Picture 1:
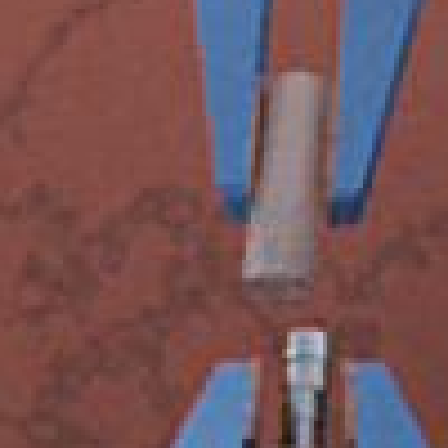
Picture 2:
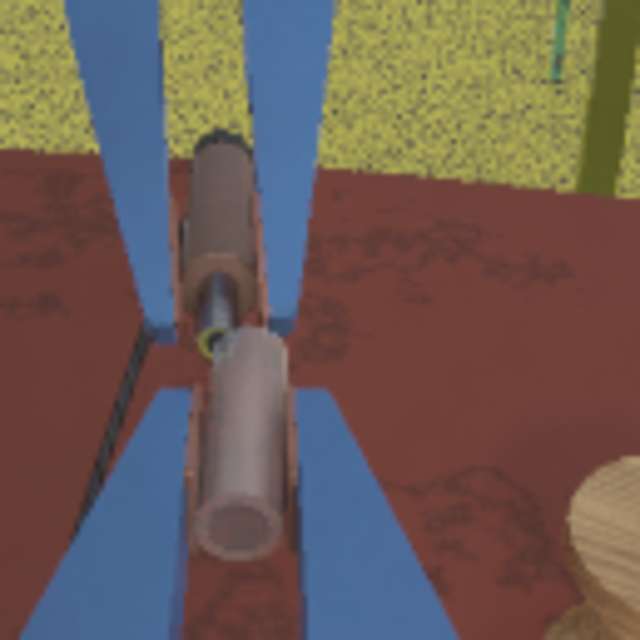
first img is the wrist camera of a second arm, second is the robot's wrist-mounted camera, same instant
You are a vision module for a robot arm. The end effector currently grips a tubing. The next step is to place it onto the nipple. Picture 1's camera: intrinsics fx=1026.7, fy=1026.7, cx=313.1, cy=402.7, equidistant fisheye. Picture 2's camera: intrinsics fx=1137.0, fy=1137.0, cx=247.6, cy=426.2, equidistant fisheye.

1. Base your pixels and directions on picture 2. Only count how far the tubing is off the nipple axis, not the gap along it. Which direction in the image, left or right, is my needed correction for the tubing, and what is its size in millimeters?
Left, 6.0 mm
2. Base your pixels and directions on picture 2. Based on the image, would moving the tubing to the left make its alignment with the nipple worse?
No
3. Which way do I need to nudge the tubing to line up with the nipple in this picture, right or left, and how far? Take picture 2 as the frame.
Left, 6.0 mm
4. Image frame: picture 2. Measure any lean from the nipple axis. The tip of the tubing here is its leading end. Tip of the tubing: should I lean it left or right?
Left.
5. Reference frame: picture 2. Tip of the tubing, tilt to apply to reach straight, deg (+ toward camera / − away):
-5°
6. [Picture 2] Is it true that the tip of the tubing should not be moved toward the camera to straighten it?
Yes
